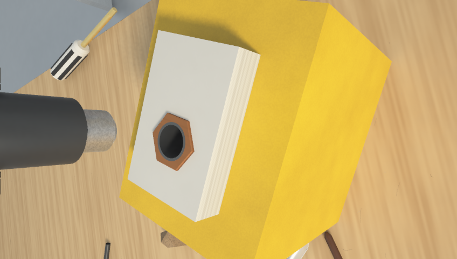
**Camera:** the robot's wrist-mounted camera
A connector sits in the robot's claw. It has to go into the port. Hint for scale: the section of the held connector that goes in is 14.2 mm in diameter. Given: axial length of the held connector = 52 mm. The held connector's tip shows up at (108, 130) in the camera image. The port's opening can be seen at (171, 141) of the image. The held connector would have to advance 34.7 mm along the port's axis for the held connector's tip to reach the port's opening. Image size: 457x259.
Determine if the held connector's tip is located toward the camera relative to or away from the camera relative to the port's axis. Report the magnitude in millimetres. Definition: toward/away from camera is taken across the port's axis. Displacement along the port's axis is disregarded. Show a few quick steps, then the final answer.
Leading end at (108, 130), port at (171, 141)
Gap along the axis ≈ 34.7 mm
Pushed straight in, it lands at (179, 130)
Its miss has a component of 8.2 px toward the camera
Scale that way ≈ 1.63 px/mm
Offset = 8.2 / 1.63 = 5.0 mm
=> 5.0 mm toward
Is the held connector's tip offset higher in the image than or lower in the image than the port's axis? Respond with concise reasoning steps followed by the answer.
Leading end at (108, 130), port at (171, 141)
Gap along the axis ≈ 34.7 mm
Pushed straight in, it lands at (179, 130)
Its miss has a component of 10.5 px up in the image
Scale that way ≈ 2.28 px/mm
Offset = 10.5 / 2.28 = 4.6 mm
=> higher
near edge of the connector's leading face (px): (116, 130)
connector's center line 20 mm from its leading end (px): (49, 130)
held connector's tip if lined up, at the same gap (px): (100, 144)
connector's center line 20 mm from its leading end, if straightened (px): (49, 130)
